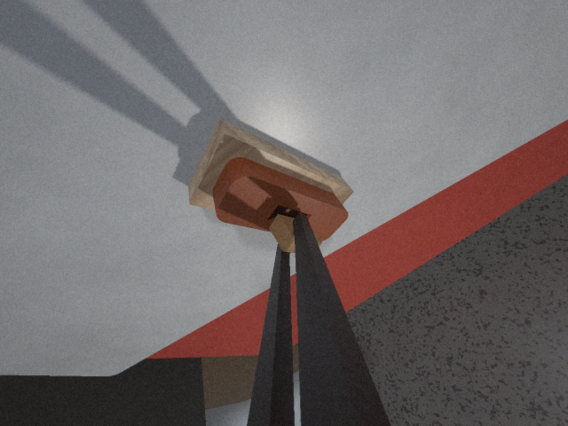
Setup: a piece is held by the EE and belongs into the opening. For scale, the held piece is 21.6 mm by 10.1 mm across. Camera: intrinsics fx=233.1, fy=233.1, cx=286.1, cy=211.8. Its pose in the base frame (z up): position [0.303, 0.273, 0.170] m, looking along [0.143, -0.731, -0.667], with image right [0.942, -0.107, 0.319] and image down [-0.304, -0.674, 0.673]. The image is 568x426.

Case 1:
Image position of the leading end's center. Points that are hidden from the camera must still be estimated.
x=287, y=223
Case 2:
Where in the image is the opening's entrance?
x=289, y=218
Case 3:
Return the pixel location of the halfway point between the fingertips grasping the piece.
x=291, y=229
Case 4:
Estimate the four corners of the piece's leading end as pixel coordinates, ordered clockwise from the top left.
x=277, y=214, x=302, y=220, x=295, y=231, x=270, y=226
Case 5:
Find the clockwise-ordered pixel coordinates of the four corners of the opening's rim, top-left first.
x=278, y=207, x=308, y=216, x=298, y=228, x=268, y=221
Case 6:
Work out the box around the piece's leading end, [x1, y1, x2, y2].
[270, 214, 302, 231]
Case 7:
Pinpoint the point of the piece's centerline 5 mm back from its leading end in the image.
x=291, y=228
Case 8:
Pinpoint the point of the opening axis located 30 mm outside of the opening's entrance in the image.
x=309, y=260
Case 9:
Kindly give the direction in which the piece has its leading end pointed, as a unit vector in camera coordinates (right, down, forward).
[-0.43, -0.58, 0.69]
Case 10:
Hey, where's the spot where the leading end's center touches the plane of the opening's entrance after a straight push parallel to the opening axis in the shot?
x=286, y=221
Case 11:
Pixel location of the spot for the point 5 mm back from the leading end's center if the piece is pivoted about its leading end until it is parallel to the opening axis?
x=290, y=229
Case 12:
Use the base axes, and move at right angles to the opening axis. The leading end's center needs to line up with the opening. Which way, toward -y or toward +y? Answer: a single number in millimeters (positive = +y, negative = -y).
+2.0
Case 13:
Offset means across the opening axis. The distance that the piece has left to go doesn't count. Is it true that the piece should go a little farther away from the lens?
No
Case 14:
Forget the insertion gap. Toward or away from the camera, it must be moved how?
Toward the camera
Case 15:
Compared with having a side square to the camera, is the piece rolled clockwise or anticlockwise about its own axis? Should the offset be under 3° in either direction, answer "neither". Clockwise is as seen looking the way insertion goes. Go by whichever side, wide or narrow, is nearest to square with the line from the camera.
anticlockwise
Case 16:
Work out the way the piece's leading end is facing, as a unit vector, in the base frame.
[-0.13, -0.07, -0.99]
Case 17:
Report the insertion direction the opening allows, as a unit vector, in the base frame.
[0.00, 0.00, -1.00]
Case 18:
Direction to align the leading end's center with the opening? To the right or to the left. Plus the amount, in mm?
2.2 mm right
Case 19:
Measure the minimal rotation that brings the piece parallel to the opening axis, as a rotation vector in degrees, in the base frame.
[4, -8, 0]
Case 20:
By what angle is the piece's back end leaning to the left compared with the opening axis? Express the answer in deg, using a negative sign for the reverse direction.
-8
